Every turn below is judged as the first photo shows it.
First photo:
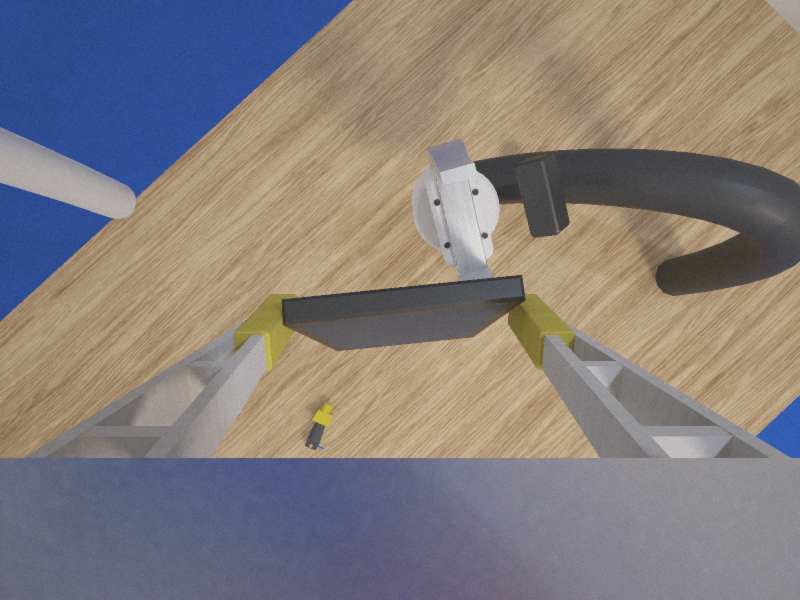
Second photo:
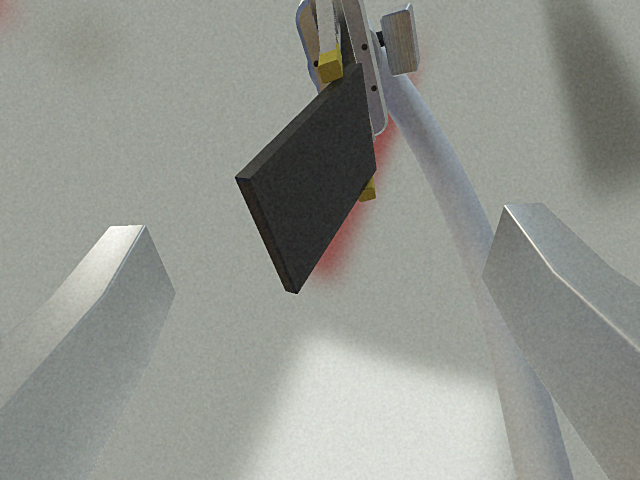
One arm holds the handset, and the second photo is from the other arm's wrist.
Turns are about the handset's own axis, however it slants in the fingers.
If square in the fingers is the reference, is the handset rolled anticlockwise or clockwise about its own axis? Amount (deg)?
6° anticlockwise
